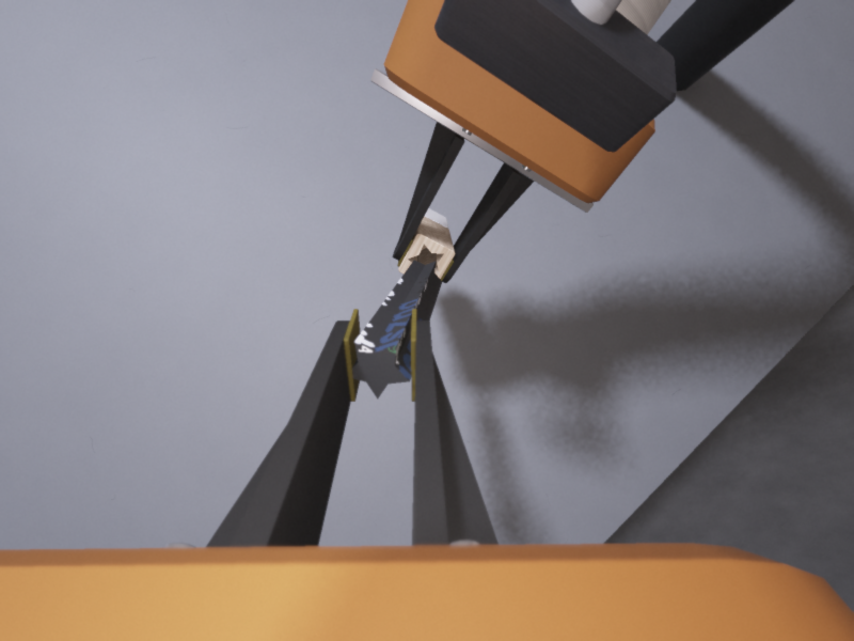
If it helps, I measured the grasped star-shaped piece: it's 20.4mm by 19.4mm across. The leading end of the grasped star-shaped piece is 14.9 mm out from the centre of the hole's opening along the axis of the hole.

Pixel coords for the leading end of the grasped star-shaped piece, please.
(424, 275)

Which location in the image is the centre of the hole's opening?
(426, 262)

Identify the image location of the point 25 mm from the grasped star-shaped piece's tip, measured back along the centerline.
(418, 287)

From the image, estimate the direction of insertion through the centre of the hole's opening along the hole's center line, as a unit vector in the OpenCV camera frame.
[-0.02, -0.49, 0.87]

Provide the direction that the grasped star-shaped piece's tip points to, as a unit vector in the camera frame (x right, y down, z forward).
[0.13, -0.37, 0.92]

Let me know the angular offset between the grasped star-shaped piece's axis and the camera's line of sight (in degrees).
17

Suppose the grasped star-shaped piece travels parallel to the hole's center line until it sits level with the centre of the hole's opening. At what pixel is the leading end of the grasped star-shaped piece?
(424, 265)

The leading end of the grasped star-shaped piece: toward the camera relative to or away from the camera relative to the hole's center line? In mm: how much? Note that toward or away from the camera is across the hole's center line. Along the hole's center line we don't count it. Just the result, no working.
2.3 mm away

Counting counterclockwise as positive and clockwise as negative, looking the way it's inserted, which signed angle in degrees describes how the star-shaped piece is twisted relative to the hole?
27°

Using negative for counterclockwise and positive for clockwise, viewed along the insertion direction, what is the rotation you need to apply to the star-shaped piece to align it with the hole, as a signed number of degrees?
+27°

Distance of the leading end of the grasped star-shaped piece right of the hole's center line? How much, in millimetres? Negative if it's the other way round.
-1.3

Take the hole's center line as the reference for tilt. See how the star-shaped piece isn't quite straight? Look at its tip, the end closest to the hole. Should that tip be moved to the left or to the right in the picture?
Left

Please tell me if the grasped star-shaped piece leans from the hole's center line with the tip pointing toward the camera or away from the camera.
away

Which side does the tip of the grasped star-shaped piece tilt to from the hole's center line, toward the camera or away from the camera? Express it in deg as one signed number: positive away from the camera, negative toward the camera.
+8
